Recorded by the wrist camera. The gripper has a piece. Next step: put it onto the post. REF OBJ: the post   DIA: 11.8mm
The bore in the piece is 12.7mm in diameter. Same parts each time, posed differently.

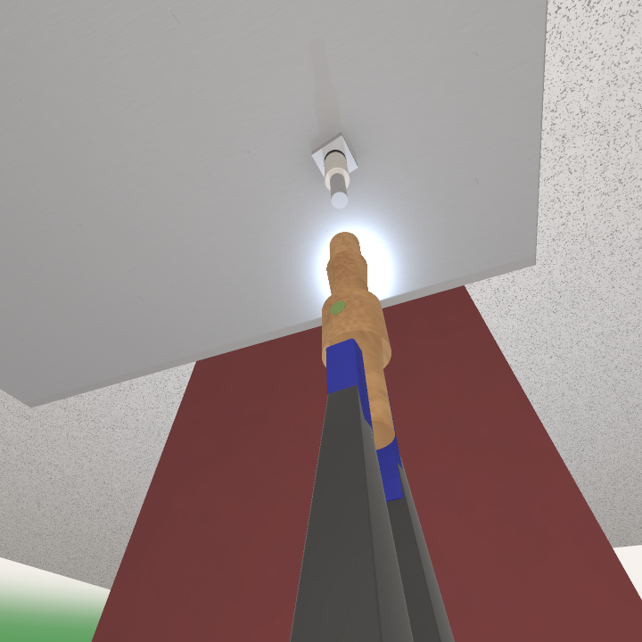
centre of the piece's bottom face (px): (344, 245)
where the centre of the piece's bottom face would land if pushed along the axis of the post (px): (339, 200)

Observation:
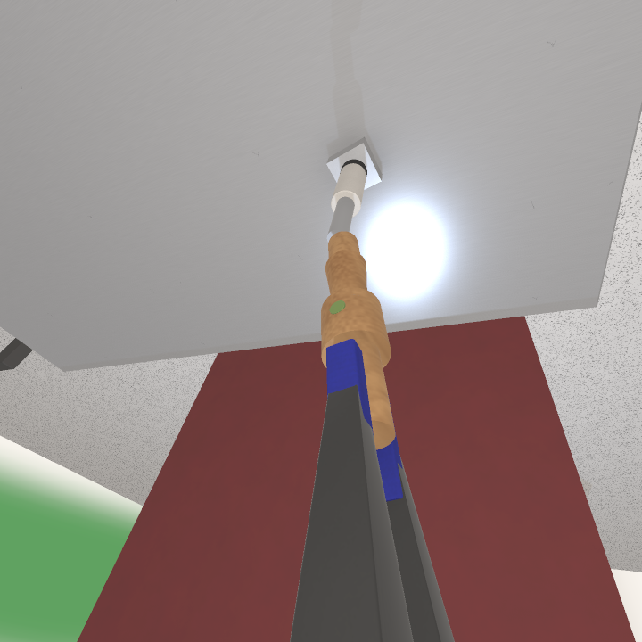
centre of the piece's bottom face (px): (343, 244)
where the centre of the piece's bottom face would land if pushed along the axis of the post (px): (344, 237)

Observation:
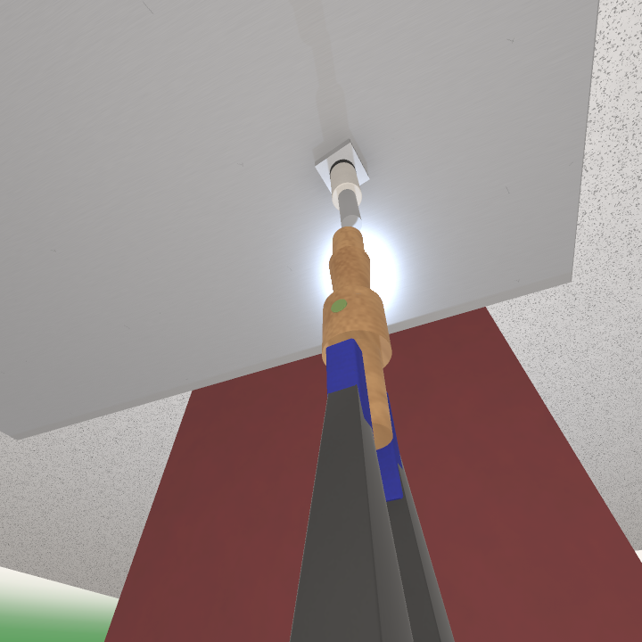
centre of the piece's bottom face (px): (347, 240)
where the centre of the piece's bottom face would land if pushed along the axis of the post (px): (346, 230)

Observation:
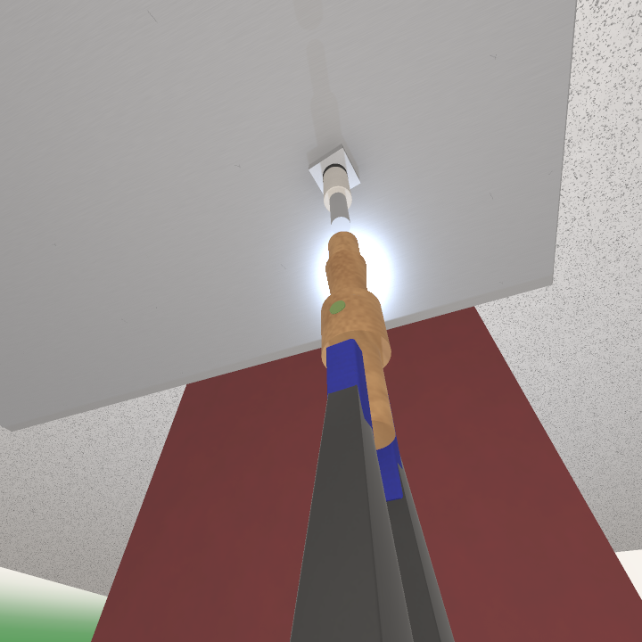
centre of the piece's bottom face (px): (343, 244)
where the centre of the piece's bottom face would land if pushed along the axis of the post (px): (340, 226)

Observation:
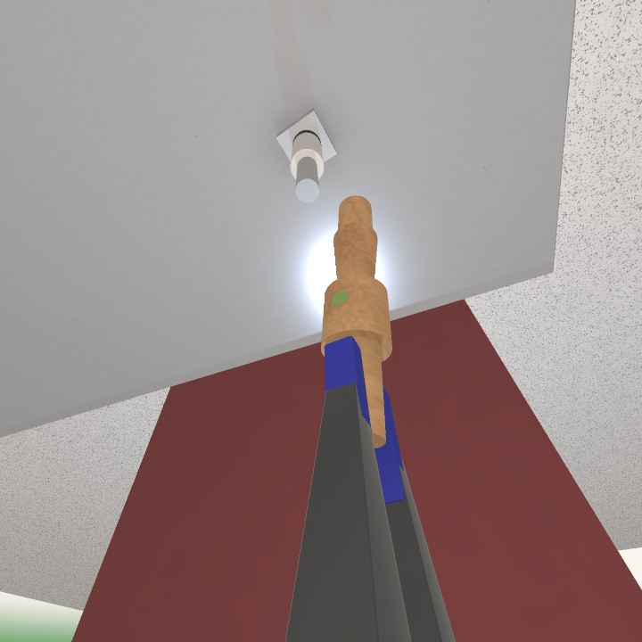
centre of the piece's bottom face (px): (355, 209)
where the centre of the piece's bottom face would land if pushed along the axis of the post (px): (354, 208)

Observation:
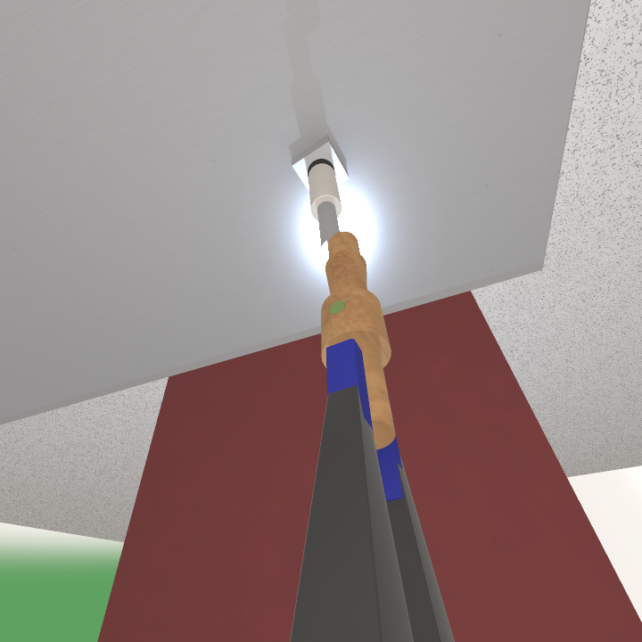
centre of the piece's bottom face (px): (343, 244)
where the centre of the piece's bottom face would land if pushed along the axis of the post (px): (342, 243)

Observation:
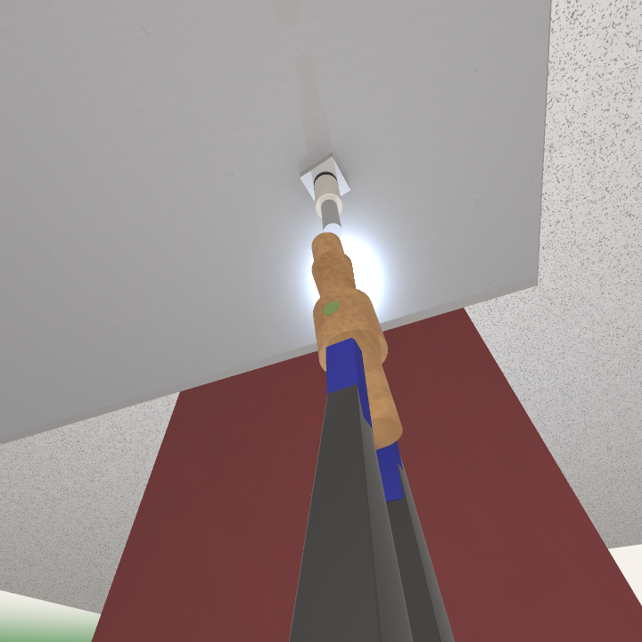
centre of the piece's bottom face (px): (326, 245)
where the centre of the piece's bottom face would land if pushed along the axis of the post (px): (324, 224)

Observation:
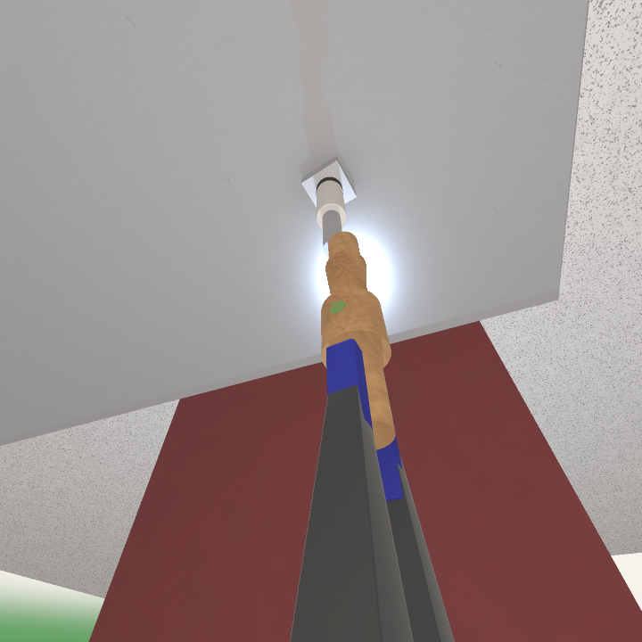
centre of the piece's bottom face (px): (343, 244)
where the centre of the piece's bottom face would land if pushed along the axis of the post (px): (343, 244)
